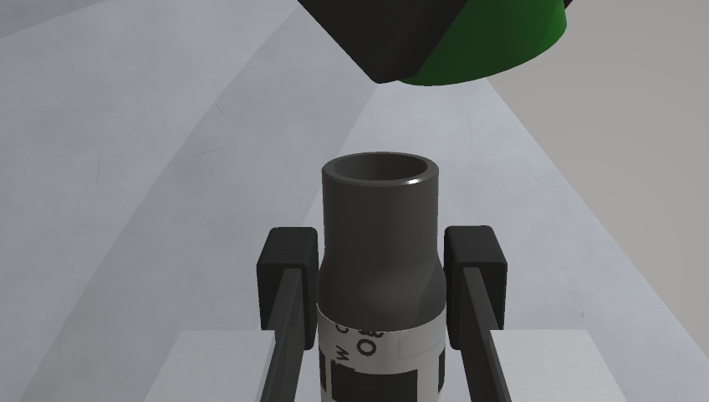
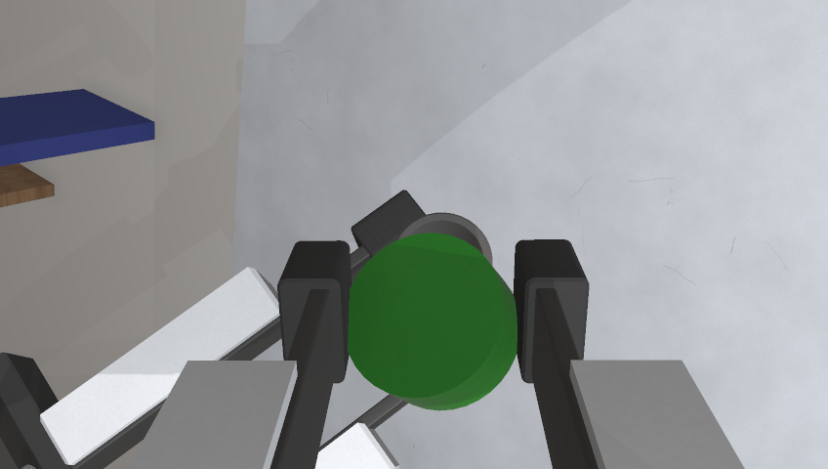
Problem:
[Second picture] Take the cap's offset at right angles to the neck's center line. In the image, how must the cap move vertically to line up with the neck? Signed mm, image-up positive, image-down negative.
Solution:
+18.3 mm

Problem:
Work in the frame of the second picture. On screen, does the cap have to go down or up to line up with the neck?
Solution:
Up

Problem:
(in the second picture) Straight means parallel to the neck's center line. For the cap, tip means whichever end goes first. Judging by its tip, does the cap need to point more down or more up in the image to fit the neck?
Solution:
up

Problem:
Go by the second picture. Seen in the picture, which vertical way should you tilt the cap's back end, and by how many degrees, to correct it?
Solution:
Down, 6°

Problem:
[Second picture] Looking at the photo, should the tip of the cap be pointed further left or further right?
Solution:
It should be pointed further left.
